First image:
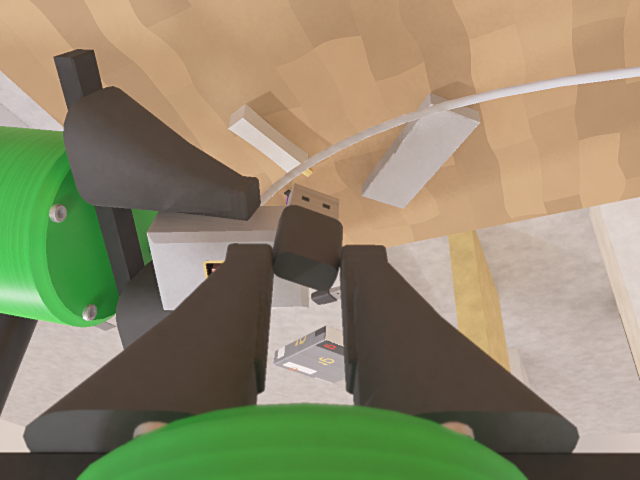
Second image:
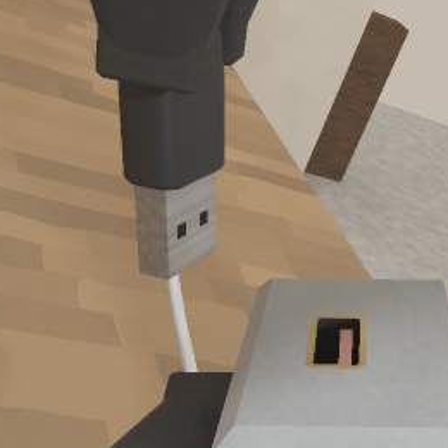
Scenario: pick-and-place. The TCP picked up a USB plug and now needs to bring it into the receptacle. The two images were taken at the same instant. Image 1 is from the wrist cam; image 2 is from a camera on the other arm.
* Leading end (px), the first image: (314, 198)
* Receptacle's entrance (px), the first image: (229, 269)
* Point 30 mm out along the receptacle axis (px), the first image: (210, 347)
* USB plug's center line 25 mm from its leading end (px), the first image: (306, 258)
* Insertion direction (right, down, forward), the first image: [-0.01, -0.52, 0.85]
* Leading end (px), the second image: (179, 261)
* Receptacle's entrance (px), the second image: (337, 340)
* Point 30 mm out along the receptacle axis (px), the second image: (337, 48)
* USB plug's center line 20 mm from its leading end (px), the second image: (174, 108)
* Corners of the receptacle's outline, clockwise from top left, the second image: (317, 318), (359, 318), (359, 365), (312, 364)
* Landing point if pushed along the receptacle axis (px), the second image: (179, 265)
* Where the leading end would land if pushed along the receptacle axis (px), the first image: (314, 197)

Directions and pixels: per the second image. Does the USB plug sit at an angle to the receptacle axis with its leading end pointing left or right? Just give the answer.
Left

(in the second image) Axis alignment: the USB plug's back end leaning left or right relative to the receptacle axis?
Right

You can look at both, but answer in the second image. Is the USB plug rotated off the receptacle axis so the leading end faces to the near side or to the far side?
Far side

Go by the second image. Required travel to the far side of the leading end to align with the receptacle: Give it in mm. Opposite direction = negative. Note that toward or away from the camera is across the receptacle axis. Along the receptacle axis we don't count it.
-26.1

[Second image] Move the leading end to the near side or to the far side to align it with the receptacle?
Near side

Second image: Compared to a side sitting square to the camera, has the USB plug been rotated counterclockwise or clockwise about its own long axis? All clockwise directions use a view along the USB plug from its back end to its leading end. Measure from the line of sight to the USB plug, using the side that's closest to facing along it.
Clockwise

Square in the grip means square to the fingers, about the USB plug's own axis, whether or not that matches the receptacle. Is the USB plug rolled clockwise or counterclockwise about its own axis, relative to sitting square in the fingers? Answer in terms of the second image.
Clockwise

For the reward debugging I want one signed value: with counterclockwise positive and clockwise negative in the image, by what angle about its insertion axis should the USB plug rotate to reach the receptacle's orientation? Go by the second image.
22°

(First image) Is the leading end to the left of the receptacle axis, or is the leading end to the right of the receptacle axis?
Right

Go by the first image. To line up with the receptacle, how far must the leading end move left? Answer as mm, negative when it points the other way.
19.0
